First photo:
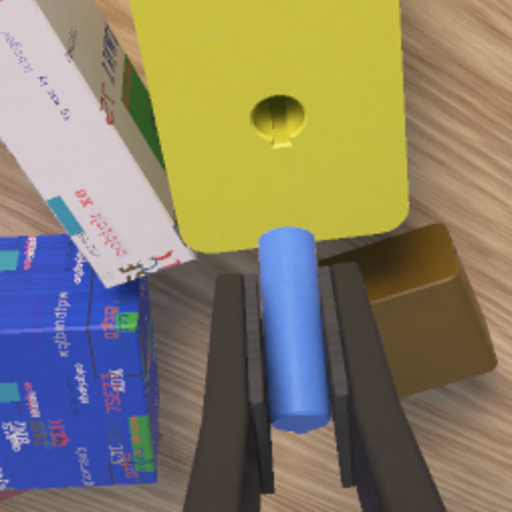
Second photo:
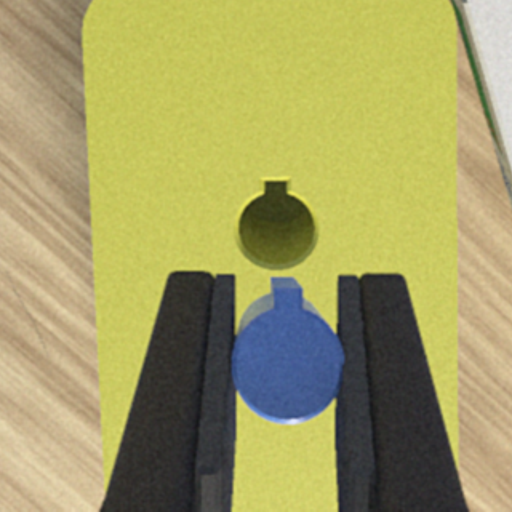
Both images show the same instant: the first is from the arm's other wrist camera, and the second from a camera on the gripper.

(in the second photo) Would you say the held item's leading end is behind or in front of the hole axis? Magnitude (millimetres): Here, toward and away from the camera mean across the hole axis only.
In front, 0.8 mm
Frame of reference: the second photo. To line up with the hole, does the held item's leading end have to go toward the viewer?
No
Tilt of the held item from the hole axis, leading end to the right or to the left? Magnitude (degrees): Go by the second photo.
Left, 1.0°
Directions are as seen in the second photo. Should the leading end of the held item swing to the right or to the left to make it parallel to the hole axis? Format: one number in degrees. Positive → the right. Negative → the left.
1.0
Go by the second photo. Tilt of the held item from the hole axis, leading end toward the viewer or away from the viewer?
Away
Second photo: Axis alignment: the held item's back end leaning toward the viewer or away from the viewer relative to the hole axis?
Toward
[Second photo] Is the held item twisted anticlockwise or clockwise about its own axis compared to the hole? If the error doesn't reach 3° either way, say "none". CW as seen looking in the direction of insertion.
none
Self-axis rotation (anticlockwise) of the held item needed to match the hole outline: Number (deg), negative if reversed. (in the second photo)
1.8
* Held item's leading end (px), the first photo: (286, 238)
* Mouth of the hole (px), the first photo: (278, 118)
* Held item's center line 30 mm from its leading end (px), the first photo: (300, 418)
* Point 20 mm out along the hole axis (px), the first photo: (286, 186)
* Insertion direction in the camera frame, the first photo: [-0.03, -0.59, 0.81]
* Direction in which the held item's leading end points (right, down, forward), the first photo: [-0.04, -0.85, 0.53]
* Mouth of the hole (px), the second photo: (276, 229)
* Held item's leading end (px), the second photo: (281, 337)
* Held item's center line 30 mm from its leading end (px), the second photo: (288, 364)
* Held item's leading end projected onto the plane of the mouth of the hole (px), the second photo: (284, 224)
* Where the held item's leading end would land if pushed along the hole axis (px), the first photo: (273, 122)
